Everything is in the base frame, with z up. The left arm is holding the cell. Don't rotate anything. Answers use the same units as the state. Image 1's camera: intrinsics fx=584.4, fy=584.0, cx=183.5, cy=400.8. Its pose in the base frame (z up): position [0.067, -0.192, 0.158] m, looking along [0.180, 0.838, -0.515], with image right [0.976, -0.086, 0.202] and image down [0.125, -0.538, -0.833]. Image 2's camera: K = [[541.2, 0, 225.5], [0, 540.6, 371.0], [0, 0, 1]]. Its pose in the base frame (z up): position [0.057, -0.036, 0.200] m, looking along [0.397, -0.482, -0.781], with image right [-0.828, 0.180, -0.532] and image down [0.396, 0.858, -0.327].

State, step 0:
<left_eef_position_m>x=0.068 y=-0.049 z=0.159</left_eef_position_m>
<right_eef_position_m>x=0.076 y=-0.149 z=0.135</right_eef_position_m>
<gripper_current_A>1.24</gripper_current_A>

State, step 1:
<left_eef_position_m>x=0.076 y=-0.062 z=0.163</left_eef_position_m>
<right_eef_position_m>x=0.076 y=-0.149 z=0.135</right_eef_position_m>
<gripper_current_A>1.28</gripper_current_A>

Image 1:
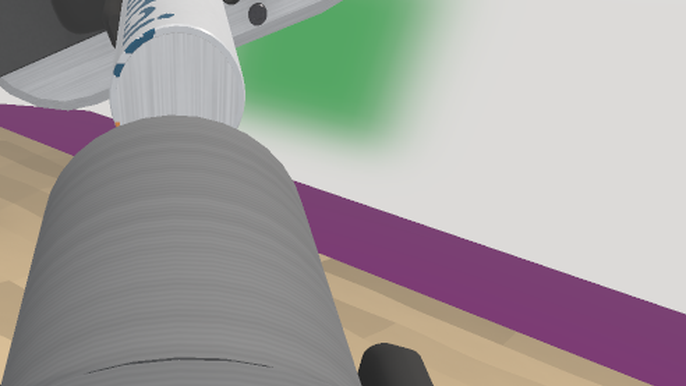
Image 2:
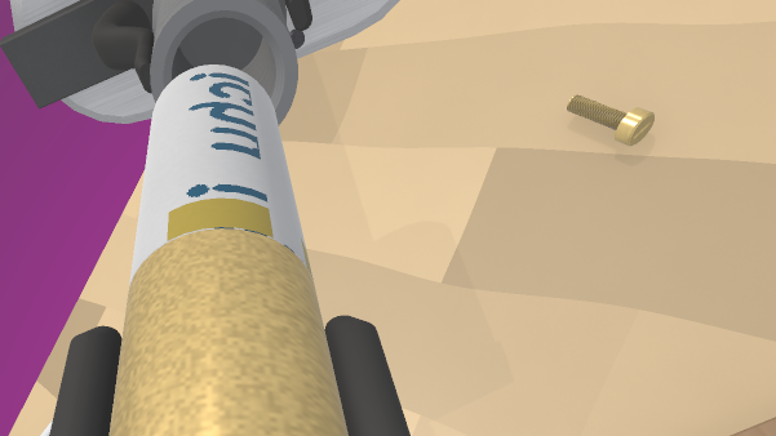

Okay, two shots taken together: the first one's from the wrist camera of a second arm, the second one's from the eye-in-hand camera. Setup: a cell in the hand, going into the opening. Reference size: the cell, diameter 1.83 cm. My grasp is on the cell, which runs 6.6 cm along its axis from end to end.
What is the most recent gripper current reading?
1.28 A
